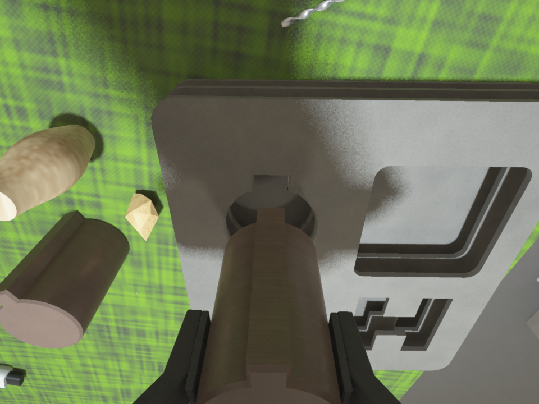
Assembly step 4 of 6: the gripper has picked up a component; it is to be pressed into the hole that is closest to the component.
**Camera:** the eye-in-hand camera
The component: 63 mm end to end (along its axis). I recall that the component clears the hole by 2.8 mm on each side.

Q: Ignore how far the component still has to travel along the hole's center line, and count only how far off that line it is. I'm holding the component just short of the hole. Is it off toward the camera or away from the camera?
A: It's off toward the camera.
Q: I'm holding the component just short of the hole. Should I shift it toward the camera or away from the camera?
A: I should shift it away from the camera.
